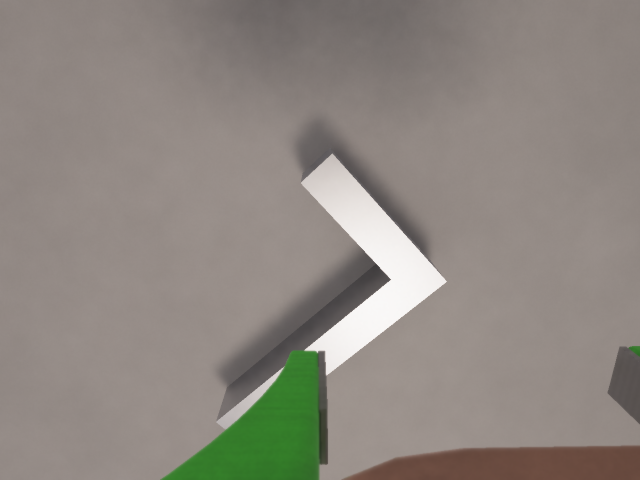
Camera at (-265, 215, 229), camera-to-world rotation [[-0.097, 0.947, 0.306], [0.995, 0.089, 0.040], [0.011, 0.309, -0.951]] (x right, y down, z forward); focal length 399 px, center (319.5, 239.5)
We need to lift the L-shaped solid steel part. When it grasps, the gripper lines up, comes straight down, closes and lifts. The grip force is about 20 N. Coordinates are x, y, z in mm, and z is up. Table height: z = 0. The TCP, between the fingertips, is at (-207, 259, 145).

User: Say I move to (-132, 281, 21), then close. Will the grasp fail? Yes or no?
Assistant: Yes

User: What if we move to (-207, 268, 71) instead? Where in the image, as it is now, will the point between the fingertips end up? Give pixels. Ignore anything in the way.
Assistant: (424, 265)

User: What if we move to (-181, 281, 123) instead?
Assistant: (492, 401)

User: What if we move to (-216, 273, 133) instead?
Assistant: (508, 317)

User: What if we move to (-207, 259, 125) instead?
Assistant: (444, 330)

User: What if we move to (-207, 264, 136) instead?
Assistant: (473, 352)

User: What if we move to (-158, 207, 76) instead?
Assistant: (274, 359)

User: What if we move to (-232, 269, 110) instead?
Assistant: (476, 237)
